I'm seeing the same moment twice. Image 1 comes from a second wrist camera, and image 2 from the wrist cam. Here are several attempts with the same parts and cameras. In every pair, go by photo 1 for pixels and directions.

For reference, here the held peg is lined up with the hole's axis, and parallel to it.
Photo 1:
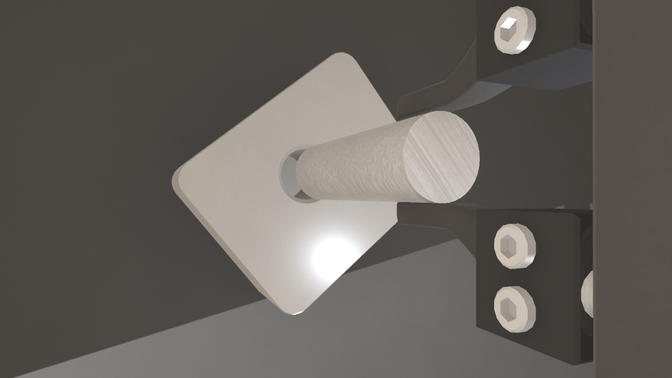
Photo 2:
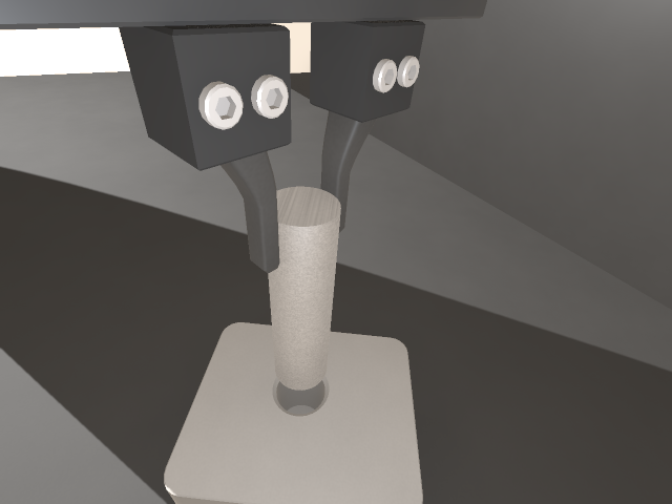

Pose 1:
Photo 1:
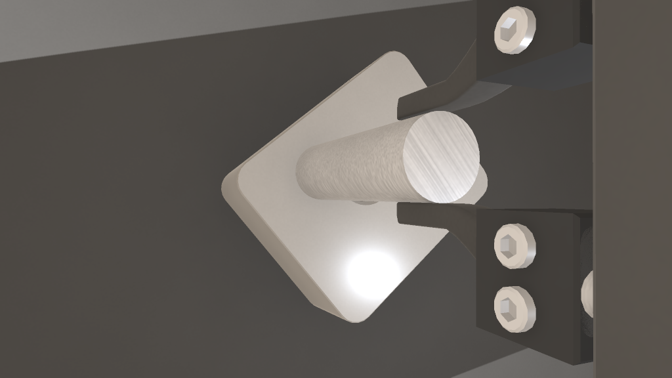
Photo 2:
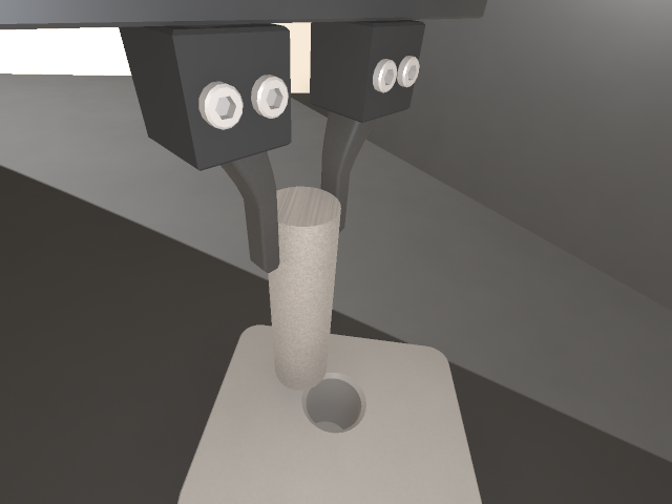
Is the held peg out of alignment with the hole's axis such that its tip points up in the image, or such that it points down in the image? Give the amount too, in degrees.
4 degrees up
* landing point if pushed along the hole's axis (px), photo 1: (320, 172)

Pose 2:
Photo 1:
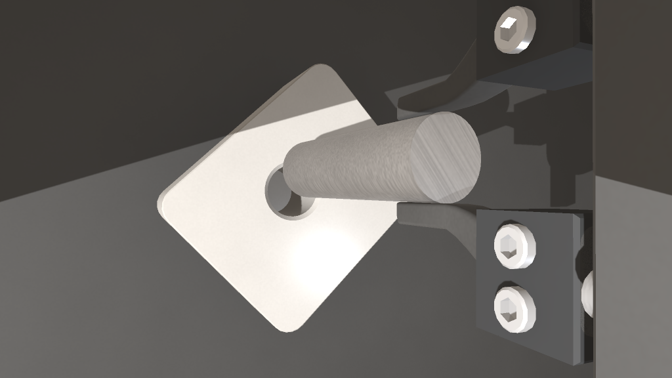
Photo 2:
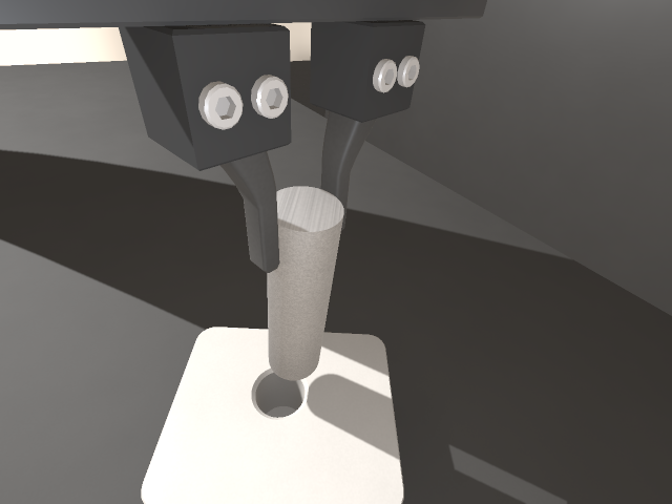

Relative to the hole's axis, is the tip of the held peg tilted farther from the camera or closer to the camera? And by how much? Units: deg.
4 degrees closer

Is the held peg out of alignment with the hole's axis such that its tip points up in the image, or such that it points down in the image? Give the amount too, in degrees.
1 degree up
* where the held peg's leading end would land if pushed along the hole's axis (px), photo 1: (293, 171)

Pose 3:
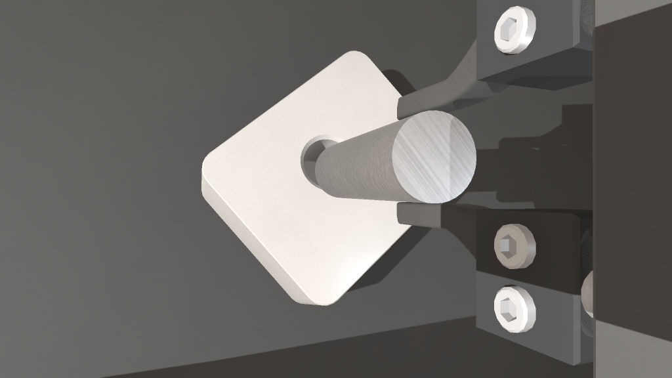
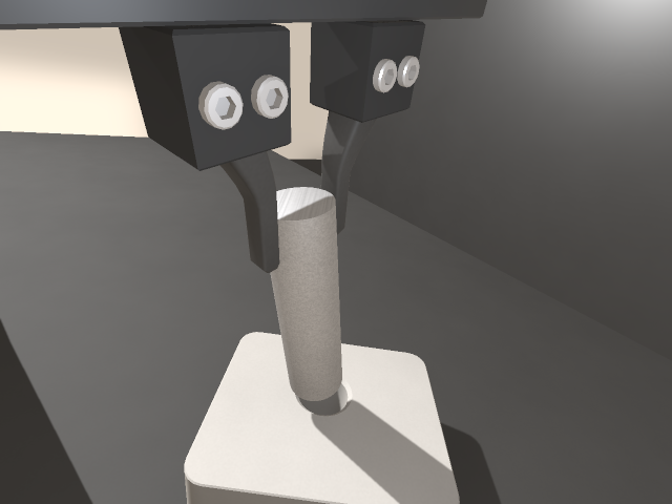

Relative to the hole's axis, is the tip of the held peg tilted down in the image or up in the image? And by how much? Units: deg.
13 degrees up

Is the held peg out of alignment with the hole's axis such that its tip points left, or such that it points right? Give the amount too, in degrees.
1 degree right
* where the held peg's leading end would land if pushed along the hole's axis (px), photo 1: (331, 179)

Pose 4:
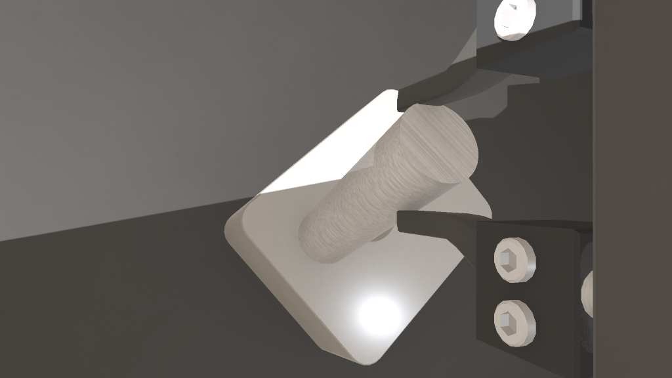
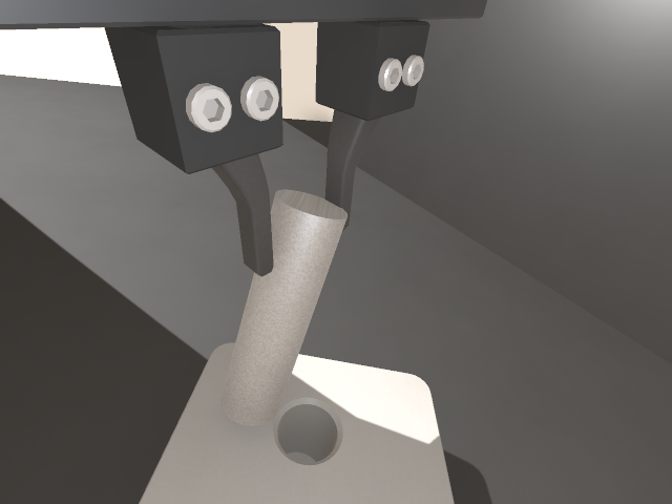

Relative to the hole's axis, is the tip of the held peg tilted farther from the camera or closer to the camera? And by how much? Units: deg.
3 degrees closer

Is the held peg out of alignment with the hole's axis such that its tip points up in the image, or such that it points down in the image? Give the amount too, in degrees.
11 degrees down
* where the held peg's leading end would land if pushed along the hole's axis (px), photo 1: (323, 236)

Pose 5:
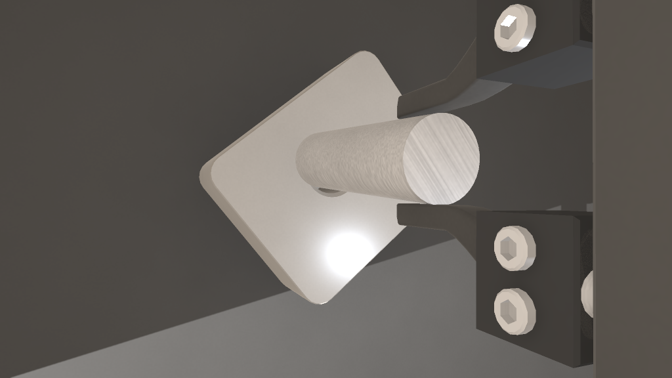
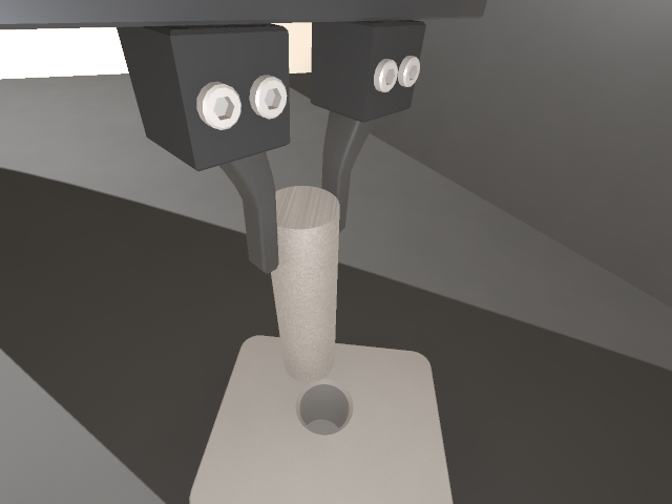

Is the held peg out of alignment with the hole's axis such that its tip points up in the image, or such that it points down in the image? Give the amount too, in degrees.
4 degrees up
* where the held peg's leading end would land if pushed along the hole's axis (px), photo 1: (305, 163)
